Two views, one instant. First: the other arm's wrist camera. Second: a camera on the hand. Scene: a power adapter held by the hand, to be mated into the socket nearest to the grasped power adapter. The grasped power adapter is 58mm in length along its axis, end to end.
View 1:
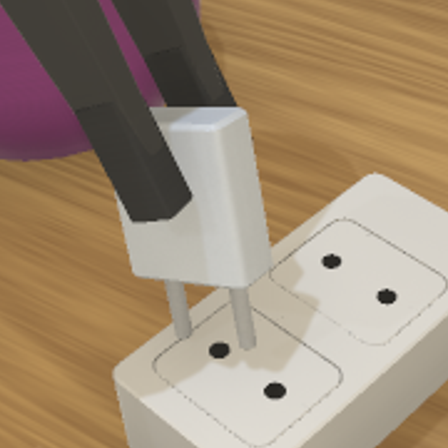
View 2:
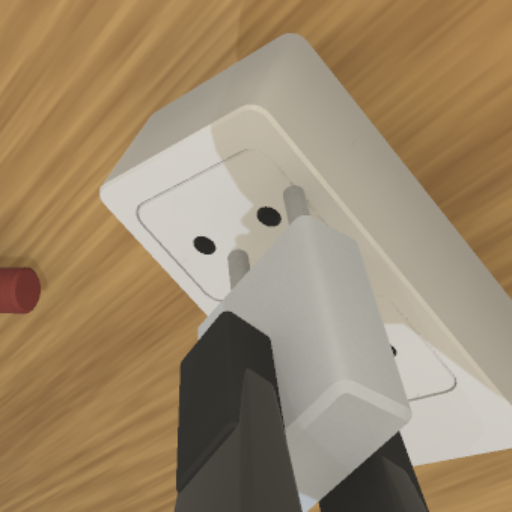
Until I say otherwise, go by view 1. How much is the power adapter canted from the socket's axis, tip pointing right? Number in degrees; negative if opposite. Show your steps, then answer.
Tip at [216, 341]
50 mm back along its center line: [177, 148]
If it were straight, that would be at [198, 187]
The difference has a component of 18.5 px left
At about 4.54 px/mm, that's 18.5 / 4.54 = 4.1 mm
Its back end leans asin(4.1 / 50) = 5° that way, so its tip points right
=> 5
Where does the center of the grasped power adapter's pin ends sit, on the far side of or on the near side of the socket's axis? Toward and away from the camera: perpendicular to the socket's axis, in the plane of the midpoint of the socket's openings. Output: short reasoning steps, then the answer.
View 1: tip at [216, 341], socket at [246, 370]
View 2: tip at [265, 225], socket at [235, 231]
Let g be the gap along the axis, d the offset away from view 1's camera, and s the offset to the right in view 1
s ≈ -6.8 mm
In view 1 it looks 7.8 mm out along the axis: 0.64 g + 0.77 d + 0.01 s = 7.8
In view 2 it looks -3.7 mm out along the axis: 0.71 g - 0.22 d + 0.67 s = -3.7
Solving: g = 3.5 mm, d = 7.3 mm
=> Far side
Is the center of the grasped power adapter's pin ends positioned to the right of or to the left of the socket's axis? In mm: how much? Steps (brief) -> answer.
Tip at [216, 341], socket at [246, 370]
Gap along the axis ≈ 3.4 mm
Pushed straight in, it lands at [217, 350]
Its miss has a component of 27.6 px left
Scale that way ≈ 4.08 px/mm
Offset = 27.6 / 4.08 = 6.8 mm
=> 6.8 mm left
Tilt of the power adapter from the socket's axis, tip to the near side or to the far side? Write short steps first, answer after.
If it were straight, the power adapter would be seen about 41° from end-on
It's seen about 63° from end-on
Its back end leans 63 - 41 = 22° to the far side, so its tip points to the near side
=> Near side
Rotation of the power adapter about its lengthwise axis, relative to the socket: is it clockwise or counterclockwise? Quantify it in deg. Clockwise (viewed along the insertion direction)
14° counterclockwise
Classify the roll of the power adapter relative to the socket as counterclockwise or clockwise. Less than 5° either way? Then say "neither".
Counterclockwise
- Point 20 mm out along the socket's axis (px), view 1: [242, 315]
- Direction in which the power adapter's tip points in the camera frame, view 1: [0.19, 0.88, 0.43]
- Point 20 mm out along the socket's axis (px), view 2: [204, 297]
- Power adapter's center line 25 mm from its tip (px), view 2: [279, 310]
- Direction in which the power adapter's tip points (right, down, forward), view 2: [-0.03, -0.50, 0.86]
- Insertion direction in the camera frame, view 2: [0.34, -0.55, 0.77]
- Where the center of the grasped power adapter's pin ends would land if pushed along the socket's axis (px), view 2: [269, 214]
